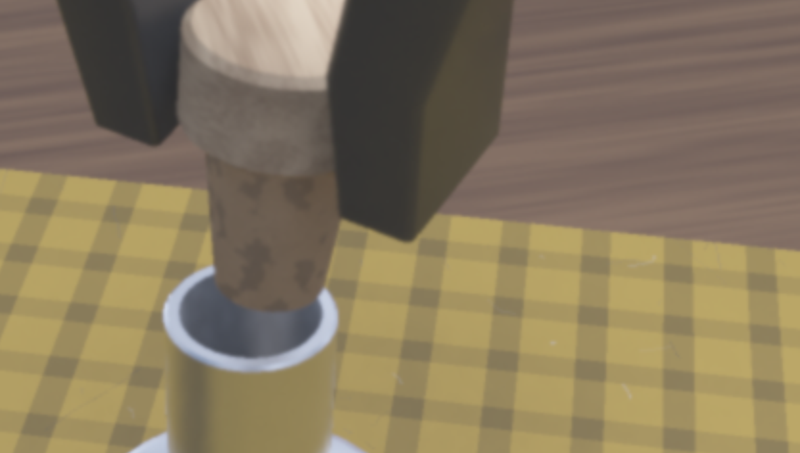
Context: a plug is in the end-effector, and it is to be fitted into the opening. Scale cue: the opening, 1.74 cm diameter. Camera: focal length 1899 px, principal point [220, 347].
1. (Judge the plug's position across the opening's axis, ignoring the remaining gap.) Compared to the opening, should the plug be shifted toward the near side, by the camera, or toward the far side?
Toward the far side, 5.2 mm.

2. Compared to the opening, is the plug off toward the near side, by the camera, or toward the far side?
Toward the near side, 5.2 mm.

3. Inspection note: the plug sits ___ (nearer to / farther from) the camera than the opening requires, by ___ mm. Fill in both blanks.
Nearer to, 5.2 mm

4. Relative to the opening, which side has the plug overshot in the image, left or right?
Right

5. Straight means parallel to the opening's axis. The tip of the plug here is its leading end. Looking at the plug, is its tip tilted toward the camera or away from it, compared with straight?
toward

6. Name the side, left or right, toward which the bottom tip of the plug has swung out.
left

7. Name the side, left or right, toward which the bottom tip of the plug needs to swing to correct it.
right

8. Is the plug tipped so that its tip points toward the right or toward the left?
Its tip points toward the left.
